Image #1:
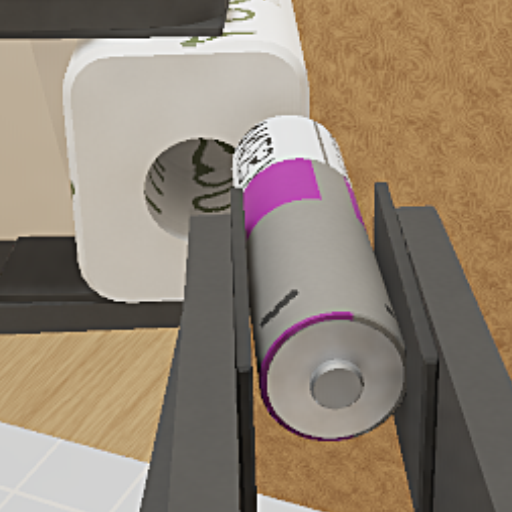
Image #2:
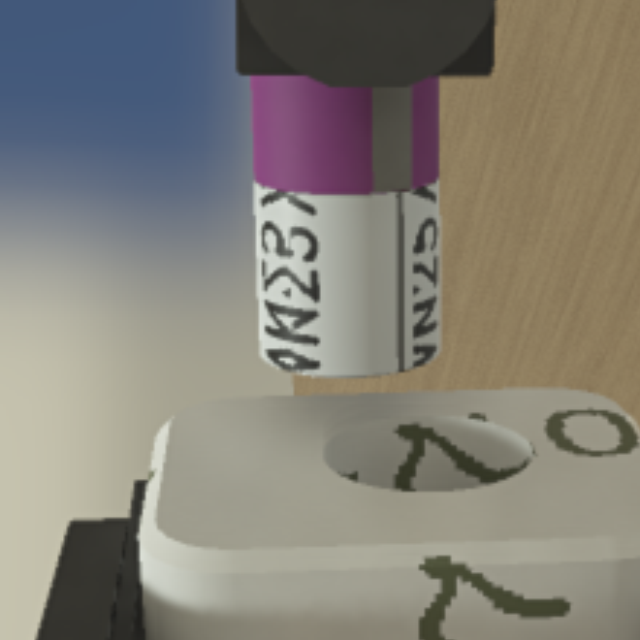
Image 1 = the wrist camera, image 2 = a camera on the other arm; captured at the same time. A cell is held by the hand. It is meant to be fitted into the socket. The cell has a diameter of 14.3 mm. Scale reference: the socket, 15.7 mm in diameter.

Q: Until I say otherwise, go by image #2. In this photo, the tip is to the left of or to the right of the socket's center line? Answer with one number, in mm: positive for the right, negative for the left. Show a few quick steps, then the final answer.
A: Tip at (350, 354), socket at (427, 451)
Gap along the axis ≈ 4.1 mm
Pushed straight in, it lands at (351, 402)
Its miss has a component of 75.6 px to the left
Scale that way ≈ 12.94 px/mm
Offset = 75.6 / 12.94 = 5.8 mm
So: -5.8
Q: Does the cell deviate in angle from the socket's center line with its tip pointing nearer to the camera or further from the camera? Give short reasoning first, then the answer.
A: If it were straight, the cell would be seen about 72° from end-on
It's seen about 74° from end-on
Its tail end leans 74 - 72 = 2° further from the camera, so its tip points nearer to the camera
So: Nearer
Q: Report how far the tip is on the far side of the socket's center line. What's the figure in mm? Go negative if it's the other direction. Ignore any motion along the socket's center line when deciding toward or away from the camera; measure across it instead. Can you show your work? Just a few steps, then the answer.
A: Image #2: tip at (350, 354), socket at (427, 451)
Image #1: tip at (286, 165), socket at (202, 191)
Let g be the gap along the axis, d the offset away from image #2's camera, and s the offset to the right in image #2
s ≈ -5.8 mm
In image #2 it looks 7.7 mm out along the axis: 0.93 g + 0.36 d + 0.01 s = 7.7
In image #1 it looks 10.9 mm across the axis (right is positive): 1.0 d + 0.01 s = 10.9
Solving: g = 4.1 mm, d = 11.0 mm
So: 11.0
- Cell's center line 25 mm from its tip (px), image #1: (307, 254)
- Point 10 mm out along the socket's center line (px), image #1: (201, 224)
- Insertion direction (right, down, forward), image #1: [-0.06, -0.39, 0.92]
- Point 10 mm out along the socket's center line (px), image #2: (427, 322)
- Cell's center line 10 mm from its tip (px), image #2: (348, 230)
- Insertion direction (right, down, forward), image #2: [0.01, 0.94, 0.35]
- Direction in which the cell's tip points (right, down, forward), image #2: [0.01, 0.95, 0.32]
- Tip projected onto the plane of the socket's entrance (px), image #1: (285, 152)
